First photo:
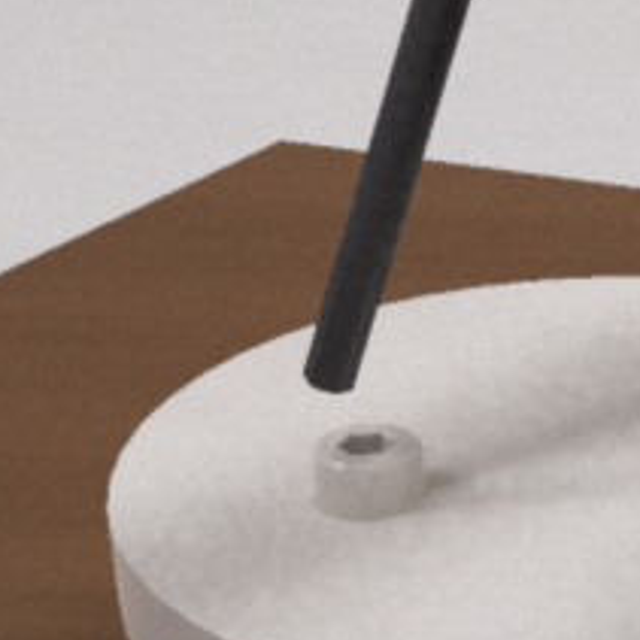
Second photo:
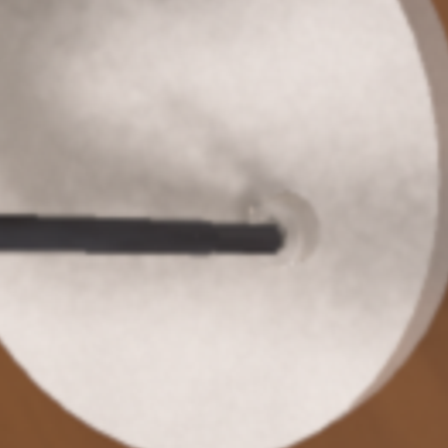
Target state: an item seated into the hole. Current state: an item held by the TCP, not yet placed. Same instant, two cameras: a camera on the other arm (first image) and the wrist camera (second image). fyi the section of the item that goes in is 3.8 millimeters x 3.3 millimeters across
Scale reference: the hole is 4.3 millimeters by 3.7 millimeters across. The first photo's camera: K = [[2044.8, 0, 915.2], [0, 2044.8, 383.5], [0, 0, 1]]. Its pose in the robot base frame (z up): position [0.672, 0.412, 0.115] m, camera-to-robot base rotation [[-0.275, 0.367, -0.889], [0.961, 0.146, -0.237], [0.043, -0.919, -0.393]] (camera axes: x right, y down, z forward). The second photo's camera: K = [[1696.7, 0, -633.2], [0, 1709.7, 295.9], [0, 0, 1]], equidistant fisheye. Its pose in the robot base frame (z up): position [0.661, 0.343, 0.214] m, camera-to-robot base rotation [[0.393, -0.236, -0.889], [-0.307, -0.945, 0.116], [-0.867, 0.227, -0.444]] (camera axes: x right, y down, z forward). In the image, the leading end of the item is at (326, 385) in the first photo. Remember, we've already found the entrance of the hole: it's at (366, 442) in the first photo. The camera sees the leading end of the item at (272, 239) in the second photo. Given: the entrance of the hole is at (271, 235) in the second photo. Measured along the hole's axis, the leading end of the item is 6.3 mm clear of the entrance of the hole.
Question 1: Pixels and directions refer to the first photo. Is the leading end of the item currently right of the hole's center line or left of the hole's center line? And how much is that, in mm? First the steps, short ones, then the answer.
Tip at (326, 385), hole at (366, 442)
Gap along the axis ≈ 6.3 mm
Pushed straight in, it lands at (332, 464)
Its miss has a component of 35.2 px left
Scale that way ≈ 14.18 px/mm
Offset = 35.2 / 14.18 = 2.5 mm
So: left, 2.5 mm
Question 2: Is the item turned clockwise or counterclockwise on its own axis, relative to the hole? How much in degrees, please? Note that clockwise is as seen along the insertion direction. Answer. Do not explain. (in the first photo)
clockwise, 13 degrees
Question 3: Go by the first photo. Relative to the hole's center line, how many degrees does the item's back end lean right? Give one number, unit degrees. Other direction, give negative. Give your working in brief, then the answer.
Tip at (326, 385)
20 mm back along its center line: (404, 123)
If it were straight, that would be at (305, 112)
The difference has a component of 97.6 px right
At about 15.27 px/mm, that's 97.6 / 15.27 = 6.4 mm
Its back end leans asin(6.4 / 20) = 19° that way, so its tip points left
So: +19
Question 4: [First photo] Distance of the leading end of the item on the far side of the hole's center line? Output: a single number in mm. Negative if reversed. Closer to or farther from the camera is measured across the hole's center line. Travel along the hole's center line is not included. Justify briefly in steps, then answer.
The first photo: tip at (326, 385), hole at (366, 442)
The second photo: tip at (272, 239), hole at (271, 235)
Let g be the gap along the axis, d the offset away from the first photo's camera, and s the offset to the right in the first photo
s ≈ -2.5 mm
In the first photo it looks 4.3 mm out along the axis: 0.91 g + 0.42 d = 4.3
In the second photo it looks 0.5 mm across the axis (down is positive): 0.49 d - 0.87 s = 0.5
Solving: g = 6.3 mm, d = -3.4 mm
So: -3.4
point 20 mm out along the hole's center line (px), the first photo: (348, 184)
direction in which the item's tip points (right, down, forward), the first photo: [-0.35, 0.89, 0.28]
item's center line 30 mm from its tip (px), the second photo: (59, 234)
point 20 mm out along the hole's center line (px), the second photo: (174, 274)
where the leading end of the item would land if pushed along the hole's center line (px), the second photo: (300, 227)
